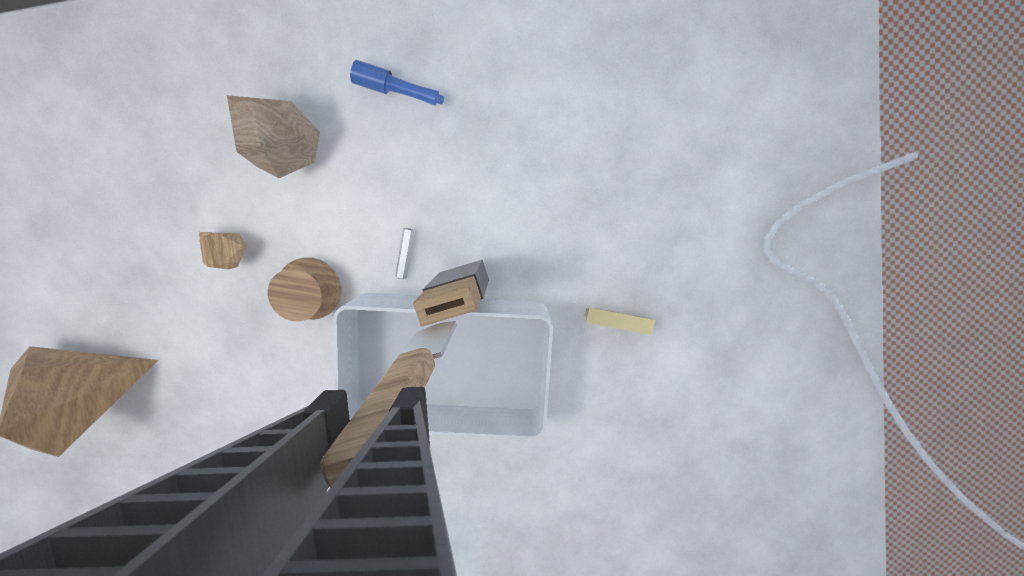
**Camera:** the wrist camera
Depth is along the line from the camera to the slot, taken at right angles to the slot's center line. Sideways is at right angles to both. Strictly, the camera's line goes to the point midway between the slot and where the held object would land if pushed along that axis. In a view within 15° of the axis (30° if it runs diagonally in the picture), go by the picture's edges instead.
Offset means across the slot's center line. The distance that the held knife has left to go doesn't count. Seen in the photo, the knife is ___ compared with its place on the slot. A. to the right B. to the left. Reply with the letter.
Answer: A

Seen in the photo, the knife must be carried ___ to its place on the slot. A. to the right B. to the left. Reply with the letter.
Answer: B

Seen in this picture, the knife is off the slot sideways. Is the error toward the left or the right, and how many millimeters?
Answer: Toward the right, 2.5 mm

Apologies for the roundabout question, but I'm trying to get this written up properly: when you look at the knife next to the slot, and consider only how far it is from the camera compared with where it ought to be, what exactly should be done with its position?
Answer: Move it closer to the camera

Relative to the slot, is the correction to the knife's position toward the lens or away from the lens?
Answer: Toward the lens

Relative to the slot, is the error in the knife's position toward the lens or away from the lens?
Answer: Away from the lens

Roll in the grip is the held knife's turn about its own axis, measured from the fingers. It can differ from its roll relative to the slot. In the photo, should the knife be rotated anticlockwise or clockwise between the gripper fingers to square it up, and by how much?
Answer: It should be rotated 14.2° clockwise between the fingers.
